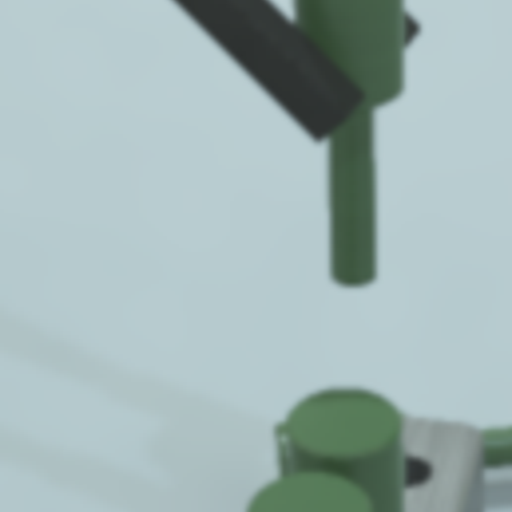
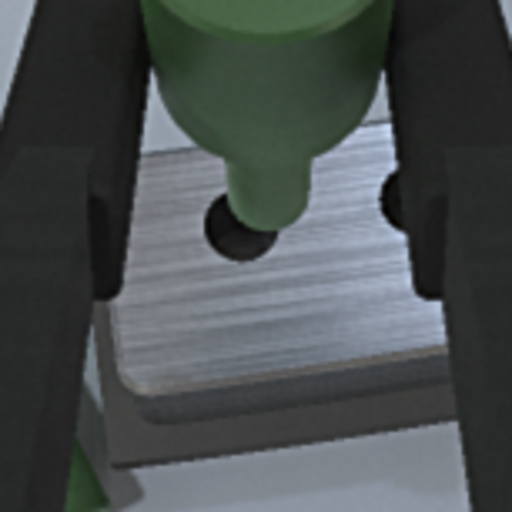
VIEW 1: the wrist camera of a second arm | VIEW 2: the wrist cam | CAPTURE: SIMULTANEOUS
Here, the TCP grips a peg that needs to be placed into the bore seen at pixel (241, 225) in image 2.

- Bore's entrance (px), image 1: (407, 471)
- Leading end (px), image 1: (353, 275)
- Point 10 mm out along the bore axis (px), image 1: (406, 420)
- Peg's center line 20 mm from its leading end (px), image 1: (351, 160)
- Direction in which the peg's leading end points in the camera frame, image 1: [0.04, 0.91, 0.42]
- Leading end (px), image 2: (268, 191)
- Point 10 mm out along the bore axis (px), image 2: (240, 201)
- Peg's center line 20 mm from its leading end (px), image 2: (268, 117)
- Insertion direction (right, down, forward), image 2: [0.00, 0.47, 0.88]
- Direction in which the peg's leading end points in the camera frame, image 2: [0.00, 0.48, 0.88]
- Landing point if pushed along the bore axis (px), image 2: (268, 285)
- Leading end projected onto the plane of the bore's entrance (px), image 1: (360, 473)
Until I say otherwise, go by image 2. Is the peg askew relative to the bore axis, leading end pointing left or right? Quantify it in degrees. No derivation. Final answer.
0.2° right
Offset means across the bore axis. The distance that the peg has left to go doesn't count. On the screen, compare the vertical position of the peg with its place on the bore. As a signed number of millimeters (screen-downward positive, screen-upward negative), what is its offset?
+6.8 mm
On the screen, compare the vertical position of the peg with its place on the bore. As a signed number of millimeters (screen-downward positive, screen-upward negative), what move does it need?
-6.8 mm
